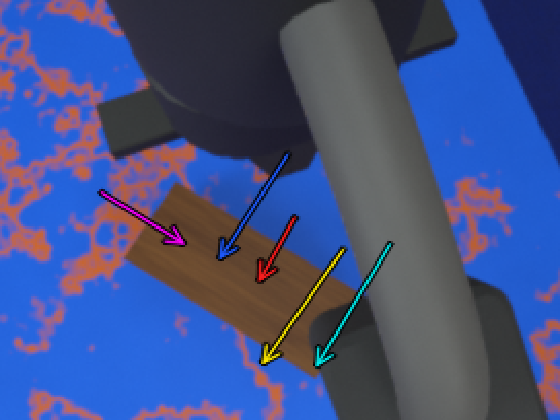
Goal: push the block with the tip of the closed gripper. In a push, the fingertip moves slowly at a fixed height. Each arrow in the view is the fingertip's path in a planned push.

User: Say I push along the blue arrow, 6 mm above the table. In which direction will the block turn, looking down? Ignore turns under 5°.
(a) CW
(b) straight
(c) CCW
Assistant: c
